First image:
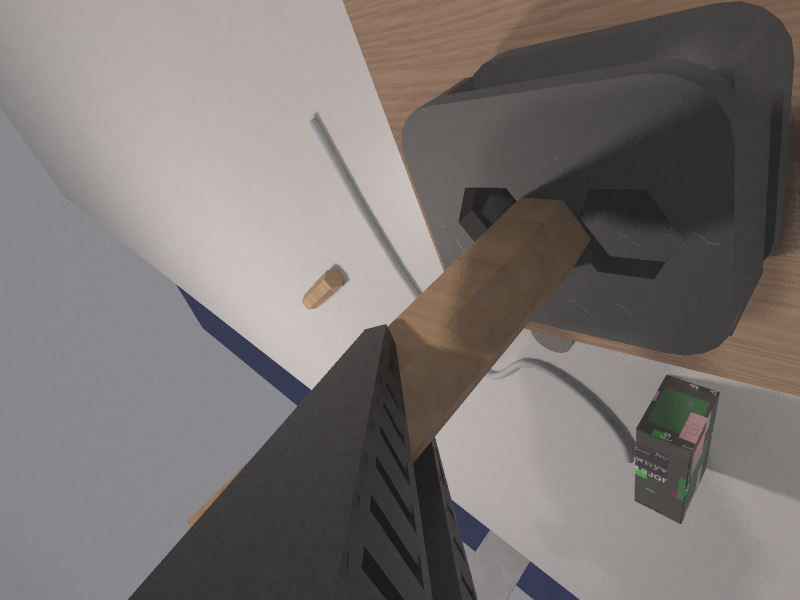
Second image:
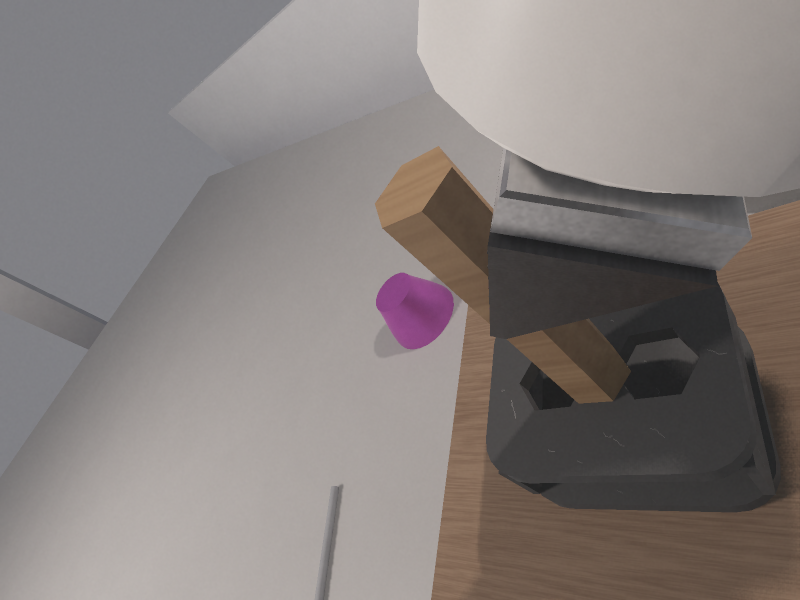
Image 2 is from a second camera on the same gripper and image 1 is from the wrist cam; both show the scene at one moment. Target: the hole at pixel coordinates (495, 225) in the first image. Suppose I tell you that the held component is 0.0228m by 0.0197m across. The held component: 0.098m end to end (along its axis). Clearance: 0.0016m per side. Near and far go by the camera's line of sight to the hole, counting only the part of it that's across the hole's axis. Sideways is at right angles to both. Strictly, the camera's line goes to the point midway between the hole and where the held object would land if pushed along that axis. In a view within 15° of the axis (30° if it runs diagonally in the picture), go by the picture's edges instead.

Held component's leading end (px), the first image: (547, 233)
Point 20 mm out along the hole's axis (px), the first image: (452, 266)
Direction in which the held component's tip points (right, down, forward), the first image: [0.64, -0.61, 0.47]
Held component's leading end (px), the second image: (596, 374)
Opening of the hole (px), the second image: (552, 378)
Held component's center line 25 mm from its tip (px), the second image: (562, 340)
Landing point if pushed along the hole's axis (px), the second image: (596, 374)
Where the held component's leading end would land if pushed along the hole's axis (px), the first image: (547, 233)
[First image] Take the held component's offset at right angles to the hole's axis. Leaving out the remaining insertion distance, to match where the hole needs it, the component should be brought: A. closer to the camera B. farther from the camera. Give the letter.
B
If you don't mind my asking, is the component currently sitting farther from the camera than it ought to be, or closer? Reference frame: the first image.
closer
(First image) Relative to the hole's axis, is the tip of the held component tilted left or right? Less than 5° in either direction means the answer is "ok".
ok
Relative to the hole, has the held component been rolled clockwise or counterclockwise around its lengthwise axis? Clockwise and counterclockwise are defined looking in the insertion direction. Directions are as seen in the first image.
Clockwise
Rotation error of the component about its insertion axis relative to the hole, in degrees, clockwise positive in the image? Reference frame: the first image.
+3
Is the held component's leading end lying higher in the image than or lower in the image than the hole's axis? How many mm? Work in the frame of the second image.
Higher, 11 mm
